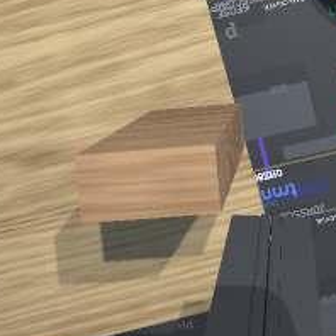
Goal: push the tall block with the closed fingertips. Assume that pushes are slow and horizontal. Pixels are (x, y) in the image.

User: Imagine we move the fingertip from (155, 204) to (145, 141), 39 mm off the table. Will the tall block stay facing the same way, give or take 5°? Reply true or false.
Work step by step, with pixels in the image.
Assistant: In the image, it goes mostly up.
The center of mass is at (178, 149). Projected to the push's height, it's at (185, 142).
The push's line passes left of the center of mass.
Pushing up, left of the center of mass, turns it clockwise.
Answer: false
